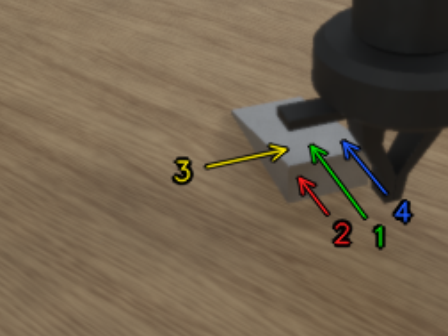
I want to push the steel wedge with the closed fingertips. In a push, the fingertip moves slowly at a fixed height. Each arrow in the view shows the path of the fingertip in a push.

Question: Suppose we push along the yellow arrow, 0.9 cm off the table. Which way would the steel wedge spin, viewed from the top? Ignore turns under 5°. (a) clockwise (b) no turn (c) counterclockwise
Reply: b
